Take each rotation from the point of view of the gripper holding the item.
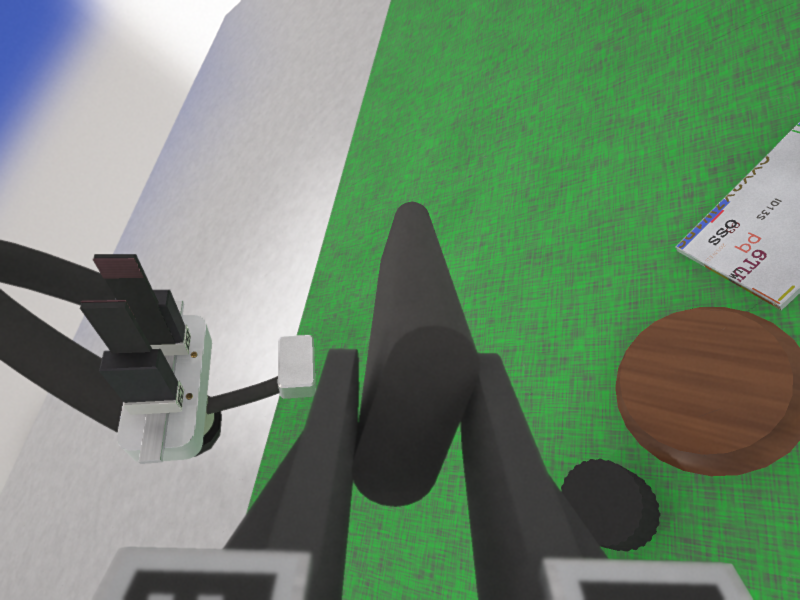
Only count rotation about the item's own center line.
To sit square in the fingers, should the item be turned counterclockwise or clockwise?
Counterclockwise
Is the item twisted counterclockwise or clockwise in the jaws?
Clockwise
